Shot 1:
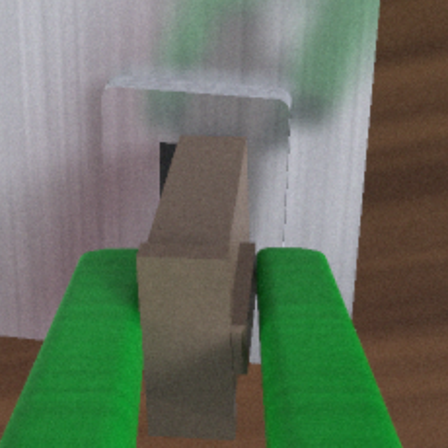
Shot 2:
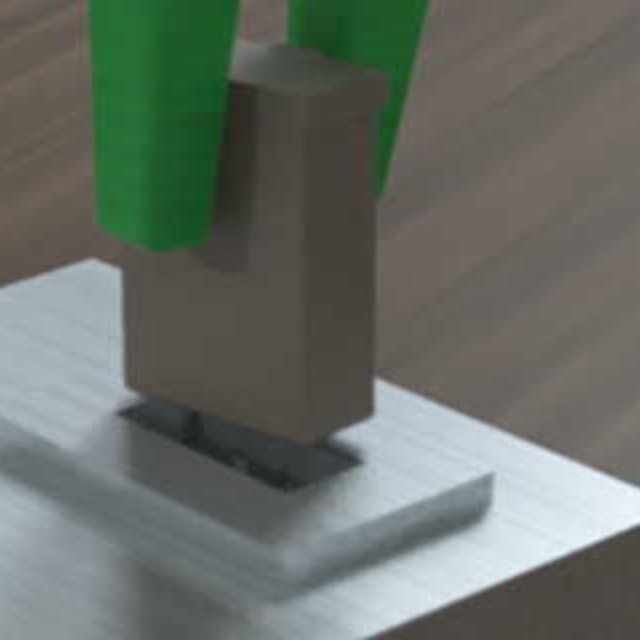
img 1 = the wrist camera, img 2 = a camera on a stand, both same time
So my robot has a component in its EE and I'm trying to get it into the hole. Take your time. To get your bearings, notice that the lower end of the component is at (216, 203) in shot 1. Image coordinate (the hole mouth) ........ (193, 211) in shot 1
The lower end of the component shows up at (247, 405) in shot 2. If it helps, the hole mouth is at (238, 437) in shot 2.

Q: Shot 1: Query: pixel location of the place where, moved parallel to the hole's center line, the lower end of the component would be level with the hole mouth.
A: (217, 198)
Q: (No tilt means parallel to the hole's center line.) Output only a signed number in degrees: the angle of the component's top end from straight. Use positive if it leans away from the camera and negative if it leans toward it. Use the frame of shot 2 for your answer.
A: 3.1
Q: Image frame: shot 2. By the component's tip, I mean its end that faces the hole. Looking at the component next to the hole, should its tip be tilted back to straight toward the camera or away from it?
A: Its tip should be tilted back away from the camera.
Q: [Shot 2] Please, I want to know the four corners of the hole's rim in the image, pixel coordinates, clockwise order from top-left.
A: (112, 412), (193, 384), (368, 462), (285, 493)
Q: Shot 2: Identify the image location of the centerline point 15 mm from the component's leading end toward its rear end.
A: (245, 181)
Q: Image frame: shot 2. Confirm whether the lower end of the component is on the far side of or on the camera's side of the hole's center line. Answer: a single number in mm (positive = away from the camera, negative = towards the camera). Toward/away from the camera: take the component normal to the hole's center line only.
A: +3
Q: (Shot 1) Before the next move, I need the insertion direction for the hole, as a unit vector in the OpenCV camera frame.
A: [0.13, -0.36, 0.92]
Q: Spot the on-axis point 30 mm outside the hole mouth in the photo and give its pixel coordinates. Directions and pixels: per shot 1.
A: (137, 442)
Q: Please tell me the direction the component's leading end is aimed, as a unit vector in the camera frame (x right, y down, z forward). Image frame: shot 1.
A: [0.12, -0.30, 0.95]
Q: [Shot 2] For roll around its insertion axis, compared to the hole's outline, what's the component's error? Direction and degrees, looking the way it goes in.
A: Counterclockwise 3.7°
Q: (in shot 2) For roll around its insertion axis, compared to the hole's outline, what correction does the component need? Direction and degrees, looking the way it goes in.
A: Clockwise 3.7°
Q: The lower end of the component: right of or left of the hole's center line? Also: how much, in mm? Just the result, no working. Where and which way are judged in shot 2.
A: Right, 1 mm
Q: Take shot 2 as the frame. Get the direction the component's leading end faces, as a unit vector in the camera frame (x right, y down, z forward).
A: [0.05, 0.92, 0.38]
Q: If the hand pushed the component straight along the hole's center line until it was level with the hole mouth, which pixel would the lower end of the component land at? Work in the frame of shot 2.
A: (247, 417)
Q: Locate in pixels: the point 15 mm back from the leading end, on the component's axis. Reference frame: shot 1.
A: (198, 292)
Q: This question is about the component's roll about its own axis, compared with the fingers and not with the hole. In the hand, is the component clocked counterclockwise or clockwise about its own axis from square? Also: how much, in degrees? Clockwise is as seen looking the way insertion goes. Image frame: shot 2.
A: Counterclockwise, 1.6 degrees
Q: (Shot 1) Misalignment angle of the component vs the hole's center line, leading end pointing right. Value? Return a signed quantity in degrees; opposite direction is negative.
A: -0.1
